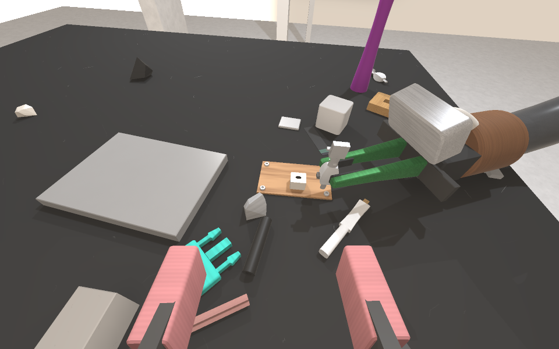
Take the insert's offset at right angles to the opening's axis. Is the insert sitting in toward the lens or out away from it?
in
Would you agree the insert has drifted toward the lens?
Yes
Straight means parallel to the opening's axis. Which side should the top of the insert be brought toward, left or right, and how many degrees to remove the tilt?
Left, 4.0°
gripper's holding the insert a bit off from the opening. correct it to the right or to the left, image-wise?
to the left
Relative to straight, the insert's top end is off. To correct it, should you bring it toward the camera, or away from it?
away
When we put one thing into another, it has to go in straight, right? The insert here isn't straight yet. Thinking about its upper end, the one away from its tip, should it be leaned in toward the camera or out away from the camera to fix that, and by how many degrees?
Out away from the camera, 3.9 degrees.
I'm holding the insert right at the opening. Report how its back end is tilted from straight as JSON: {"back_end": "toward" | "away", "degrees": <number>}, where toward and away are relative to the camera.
{"back_end": "toward", "degrees": 3.9}
